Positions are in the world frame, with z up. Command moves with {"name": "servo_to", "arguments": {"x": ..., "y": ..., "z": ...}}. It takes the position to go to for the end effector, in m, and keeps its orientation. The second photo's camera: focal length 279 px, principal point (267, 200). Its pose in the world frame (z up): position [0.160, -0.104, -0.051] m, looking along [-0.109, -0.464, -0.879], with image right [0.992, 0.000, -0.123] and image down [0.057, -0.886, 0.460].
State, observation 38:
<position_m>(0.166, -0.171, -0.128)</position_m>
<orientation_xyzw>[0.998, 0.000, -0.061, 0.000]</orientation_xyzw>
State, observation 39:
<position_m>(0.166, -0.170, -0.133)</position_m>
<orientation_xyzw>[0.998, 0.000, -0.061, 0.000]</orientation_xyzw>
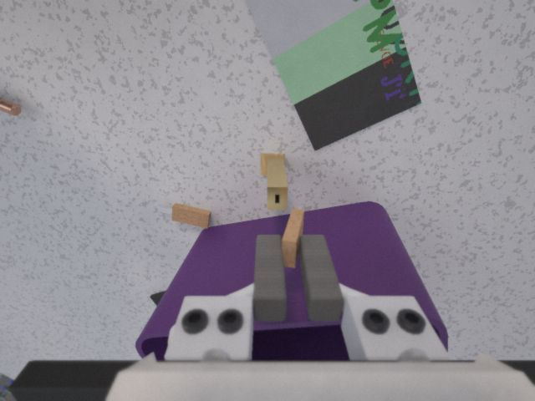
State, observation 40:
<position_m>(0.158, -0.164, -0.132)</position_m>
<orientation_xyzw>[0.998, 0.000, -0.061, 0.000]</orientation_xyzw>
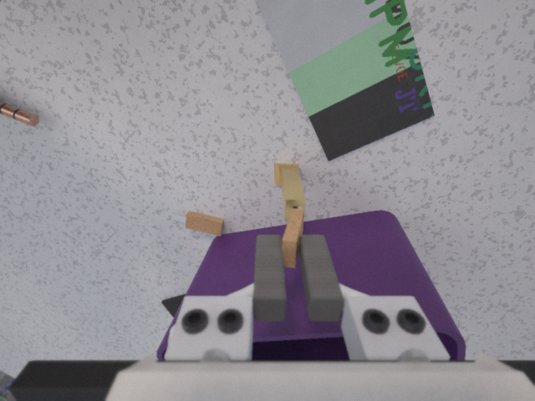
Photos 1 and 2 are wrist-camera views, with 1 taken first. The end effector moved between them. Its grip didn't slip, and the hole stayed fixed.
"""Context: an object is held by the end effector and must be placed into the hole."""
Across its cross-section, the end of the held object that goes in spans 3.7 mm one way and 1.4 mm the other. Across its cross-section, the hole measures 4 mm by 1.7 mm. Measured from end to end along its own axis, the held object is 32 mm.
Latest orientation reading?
[0.998, 0.000, -0.061, 0.000]
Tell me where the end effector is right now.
(0.158, -0.164, -0.132)
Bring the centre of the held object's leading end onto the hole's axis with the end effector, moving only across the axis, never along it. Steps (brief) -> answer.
Now at (0.158, -0.164, -0.132)
Move by (-0.002, -0.001, 0.000)
x: 0.158 - 0.002 = 0.156
y: -0.164 - 0.001 = -0.165
z: -0.132 + 0.000 = -0.132
Answer: {"name": "servo_to", "arguments": {"x": 0.156, "y": -0.165, "z": -0.132}}
